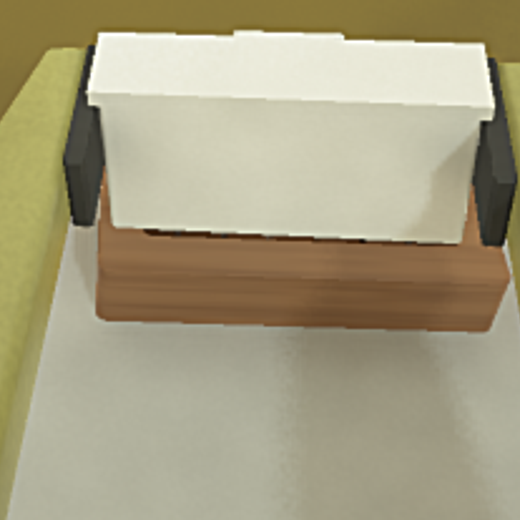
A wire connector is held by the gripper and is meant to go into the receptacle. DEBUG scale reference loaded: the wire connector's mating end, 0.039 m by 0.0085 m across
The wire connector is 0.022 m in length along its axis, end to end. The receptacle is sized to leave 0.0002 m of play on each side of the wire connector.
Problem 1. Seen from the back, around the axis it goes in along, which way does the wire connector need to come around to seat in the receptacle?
Counterclockwise
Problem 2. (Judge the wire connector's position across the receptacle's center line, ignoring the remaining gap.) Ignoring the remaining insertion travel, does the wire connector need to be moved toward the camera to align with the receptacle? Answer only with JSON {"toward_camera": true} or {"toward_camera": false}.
{"toward_camera": false}
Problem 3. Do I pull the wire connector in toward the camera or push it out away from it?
Push it out away from the camera, 9 mm.
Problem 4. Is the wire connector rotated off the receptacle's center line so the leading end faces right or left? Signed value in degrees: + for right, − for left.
7
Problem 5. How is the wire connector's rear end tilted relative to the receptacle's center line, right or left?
Left
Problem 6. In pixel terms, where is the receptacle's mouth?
(299, 212)
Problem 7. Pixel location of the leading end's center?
(284, 206)
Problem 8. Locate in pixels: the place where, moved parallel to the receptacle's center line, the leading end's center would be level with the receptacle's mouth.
(272, 266)
